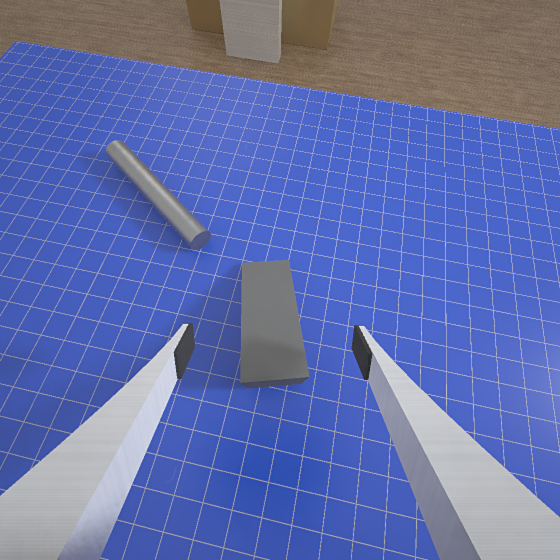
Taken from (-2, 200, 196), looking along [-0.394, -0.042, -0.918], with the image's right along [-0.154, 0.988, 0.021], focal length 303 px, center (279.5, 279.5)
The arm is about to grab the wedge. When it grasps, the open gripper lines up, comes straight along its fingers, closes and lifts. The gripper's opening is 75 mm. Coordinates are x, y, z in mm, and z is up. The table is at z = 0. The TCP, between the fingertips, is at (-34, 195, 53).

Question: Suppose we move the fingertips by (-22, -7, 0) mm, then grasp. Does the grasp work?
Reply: No.

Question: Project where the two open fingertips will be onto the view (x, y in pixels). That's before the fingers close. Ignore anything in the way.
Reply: (192, 290) and (341, 292)

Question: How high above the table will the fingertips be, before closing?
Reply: 53 mm

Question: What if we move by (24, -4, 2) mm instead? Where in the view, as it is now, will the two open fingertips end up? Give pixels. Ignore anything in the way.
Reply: (168, 385) and (340, 386)

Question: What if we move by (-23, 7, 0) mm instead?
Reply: (220, 293) and (369, 294)

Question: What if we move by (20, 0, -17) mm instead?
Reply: (191, 382) and (342, 383)
